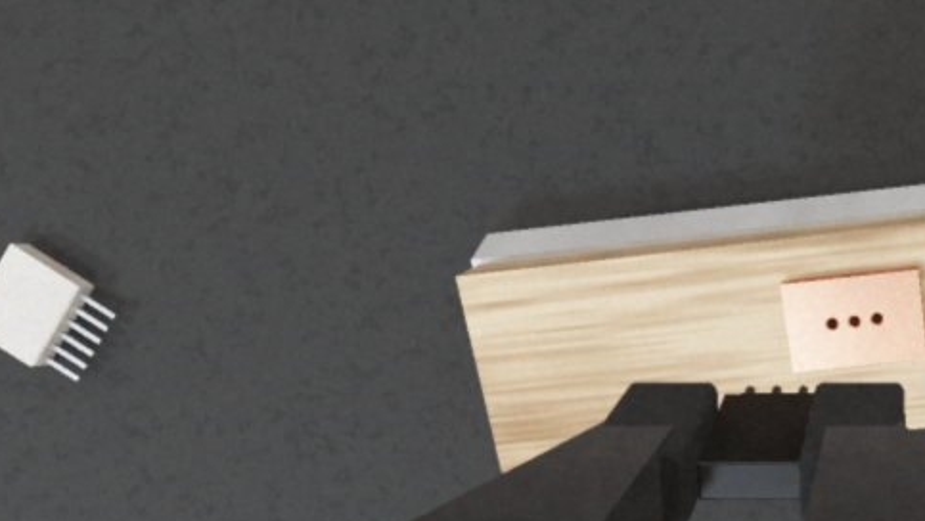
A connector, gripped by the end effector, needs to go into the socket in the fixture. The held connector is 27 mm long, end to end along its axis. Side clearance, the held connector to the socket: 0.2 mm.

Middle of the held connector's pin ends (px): [777, 390]
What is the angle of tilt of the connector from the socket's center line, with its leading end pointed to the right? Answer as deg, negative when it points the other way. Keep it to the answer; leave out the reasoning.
-1.1
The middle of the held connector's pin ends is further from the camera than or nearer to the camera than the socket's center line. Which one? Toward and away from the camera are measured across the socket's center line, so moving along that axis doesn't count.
Further
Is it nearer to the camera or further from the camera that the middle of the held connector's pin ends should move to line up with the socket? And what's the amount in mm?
Nearer, 4.8 mm
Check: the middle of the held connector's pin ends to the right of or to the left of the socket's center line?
Left
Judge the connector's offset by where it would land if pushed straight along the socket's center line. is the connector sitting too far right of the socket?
no
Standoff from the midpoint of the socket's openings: 24.7 mm
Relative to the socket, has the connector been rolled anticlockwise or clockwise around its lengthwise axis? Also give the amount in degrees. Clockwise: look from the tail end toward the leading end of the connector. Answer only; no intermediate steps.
Clockwise, 6.5°
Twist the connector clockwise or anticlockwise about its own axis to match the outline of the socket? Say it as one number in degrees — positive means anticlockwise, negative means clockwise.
6.5
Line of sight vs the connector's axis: 22.3°
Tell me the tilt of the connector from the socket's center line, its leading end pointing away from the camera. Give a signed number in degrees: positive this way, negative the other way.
-2.1
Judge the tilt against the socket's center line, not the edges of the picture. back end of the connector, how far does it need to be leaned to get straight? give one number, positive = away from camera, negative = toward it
-2.1°
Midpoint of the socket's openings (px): [854, 321]
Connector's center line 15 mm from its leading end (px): [764, 436]
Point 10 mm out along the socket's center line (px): [851, 340]
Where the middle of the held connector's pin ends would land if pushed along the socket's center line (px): [795, 337]
